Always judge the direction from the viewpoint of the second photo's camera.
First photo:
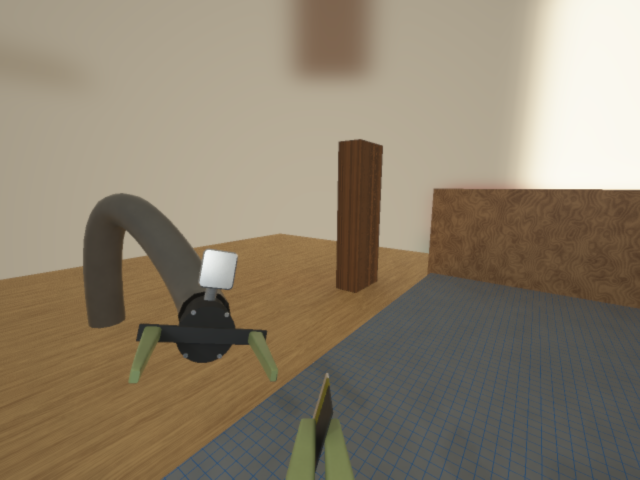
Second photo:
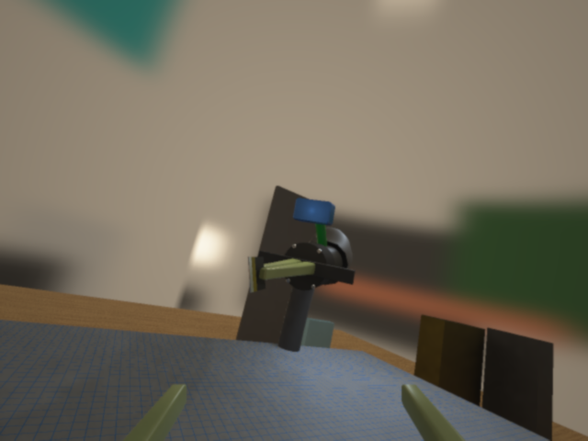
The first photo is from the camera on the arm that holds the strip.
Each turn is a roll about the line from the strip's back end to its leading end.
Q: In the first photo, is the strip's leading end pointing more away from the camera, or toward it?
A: Away
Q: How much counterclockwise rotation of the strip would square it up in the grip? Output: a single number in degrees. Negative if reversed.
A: -17
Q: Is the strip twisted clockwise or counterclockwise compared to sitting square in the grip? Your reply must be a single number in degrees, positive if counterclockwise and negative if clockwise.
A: +17
